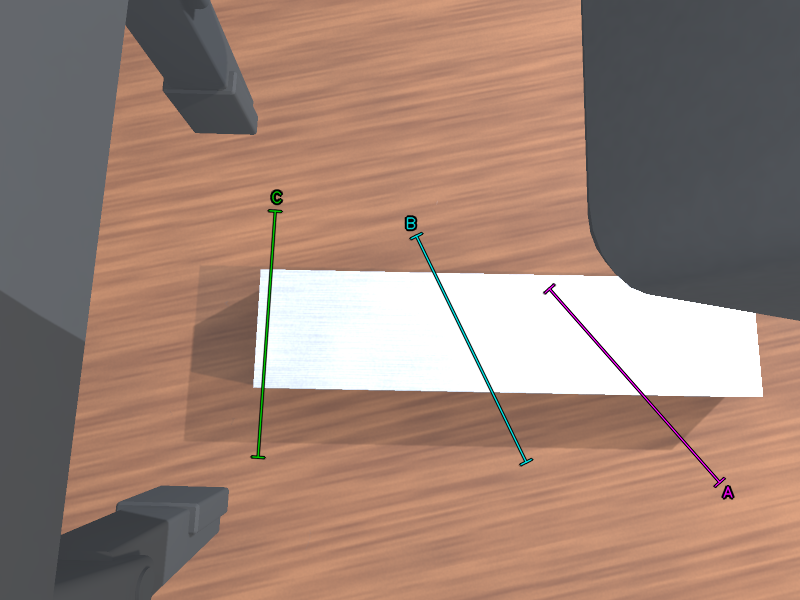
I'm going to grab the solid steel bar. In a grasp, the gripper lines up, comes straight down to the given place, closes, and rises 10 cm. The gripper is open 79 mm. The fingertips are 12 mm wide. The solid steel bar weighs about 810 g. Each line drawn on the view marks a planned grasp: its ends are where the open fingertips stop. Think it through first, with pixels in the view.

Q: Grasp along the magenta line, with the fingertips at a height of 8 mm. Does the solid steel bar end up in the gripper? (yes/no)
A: Open fingertips: [549, 288] and [719, 482]
Way in: a finger hits the solid steel bar at [543, 275].
Answer: no
